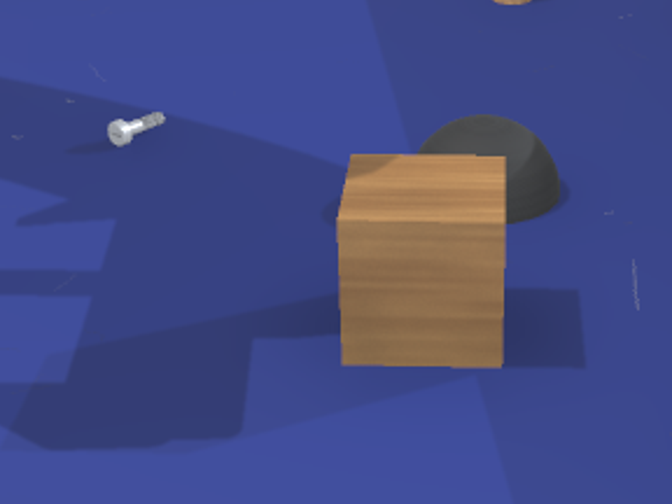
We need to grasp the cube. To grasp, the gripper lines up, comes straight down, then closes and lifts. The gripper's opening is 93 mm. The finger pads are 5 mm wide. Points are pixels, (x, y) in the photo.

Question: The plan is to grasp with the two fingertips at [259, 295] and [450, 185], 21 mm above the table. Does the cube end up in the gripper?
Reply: No.
